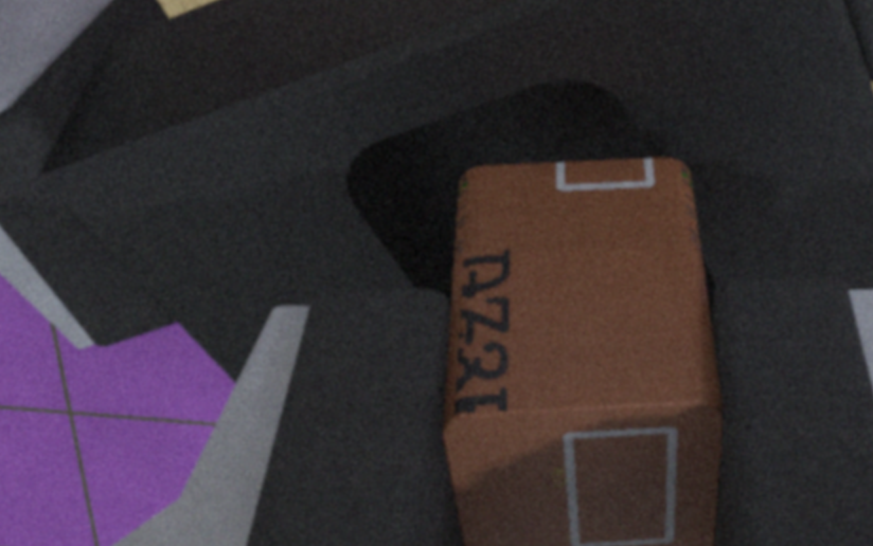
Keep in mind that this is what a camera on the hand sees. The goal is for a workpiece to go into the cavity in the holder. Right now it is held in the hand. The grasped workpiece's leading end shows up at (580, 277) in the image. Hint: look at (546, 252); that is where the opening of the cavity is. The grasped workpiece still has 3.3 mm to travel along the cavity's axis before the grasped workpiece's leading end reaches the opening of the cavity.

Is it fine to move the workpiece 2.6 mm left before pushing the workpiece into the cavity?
No. Tilt the workpiece's rear end 3° to the near side, pivoting on its leading end. Roll it 21° counterclockwise, as seen from its rear end. Then make that move, and slide it straight in.
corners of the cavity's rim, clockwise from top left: (320, 161), (603, 61), (740, 331), (500, 403)
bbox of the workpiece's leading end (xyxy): [456, 155, 690, 380]
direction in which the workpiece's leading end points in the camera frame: [-0.07, -0.67, 0.74]
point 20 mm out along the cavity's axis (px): (541, 474)
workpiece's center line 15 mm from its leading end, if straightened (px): (582, 445)
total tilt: 3°
